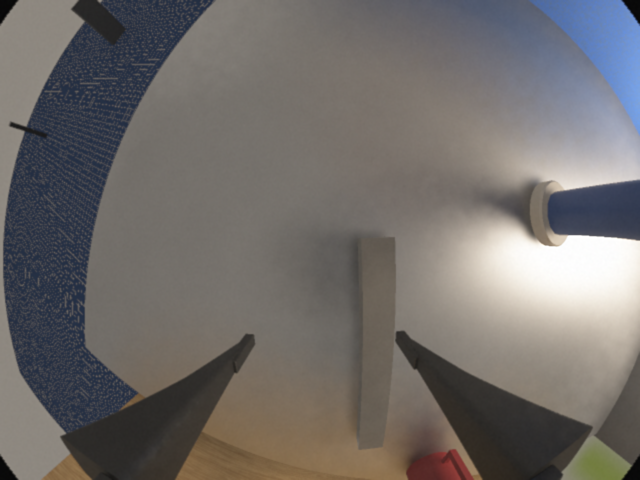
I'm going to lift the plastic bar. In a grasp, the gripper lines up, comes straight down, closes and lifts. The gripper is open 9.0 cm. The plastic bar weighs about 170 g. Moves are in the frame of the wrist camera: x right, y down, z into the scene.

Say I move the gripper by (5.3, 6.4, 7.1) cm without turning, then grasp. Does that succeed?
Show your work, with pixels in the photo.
Open fingertips: (331, 370) and (417, 362)
Their height above the table: 1.9 cm
Way in: clear.
The fingers overlap it by 0.4 cm from their tips.
Width at the pads: 3.0 cm
Once gripped, the pads press on it head-on.
Weight: about 170 g
Center of mass: (375, 363), 0.2 cm horizontally from the middle of where it's gripped
The pads can hold that.
Answer: Yes.

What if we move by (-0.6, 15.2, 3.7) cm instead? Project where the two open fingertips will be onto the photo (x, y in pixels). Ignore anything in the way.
(273, 448) and (360, 448)

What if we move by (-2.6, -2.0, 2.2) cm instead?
(227, 300) and (352, 300)
